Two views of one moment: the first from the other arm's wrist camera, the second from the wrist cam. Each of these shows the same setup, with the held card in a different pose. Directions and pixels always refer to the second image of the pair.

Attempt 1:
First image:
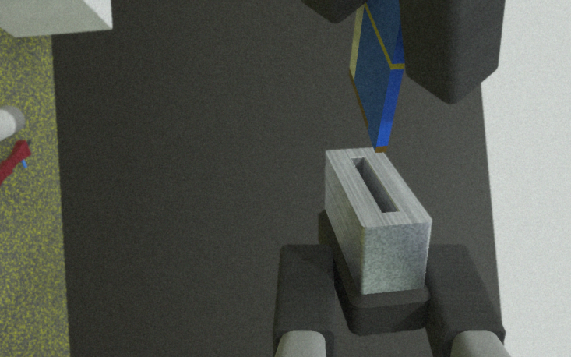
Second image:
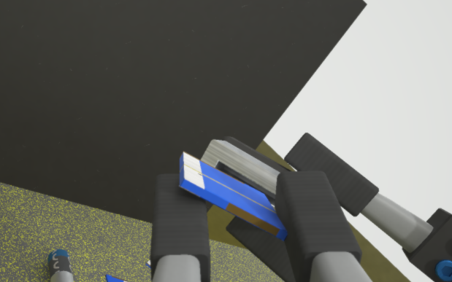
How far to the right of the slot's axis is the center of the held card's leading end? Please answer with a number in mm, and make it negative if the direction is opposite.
-6
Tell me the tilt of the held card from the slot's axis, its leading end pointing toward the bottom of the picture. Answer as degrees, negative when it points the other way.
-10
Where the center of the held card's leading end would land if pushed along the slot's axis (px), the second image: [231, 174]

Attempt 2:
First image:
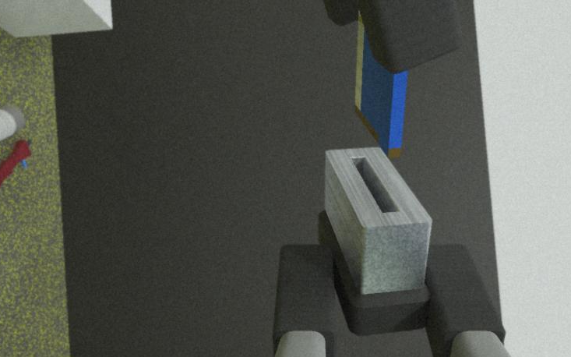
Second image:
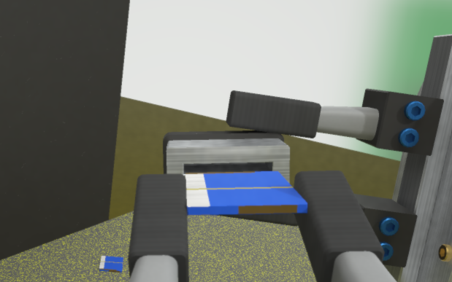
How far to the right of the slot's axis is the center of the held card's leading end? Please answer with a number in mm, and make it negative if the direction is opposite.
0
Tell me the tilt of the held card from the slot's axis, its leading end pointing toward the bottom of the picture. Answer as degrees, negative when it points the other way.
0
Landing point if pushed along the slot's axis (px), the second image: [228, 168]
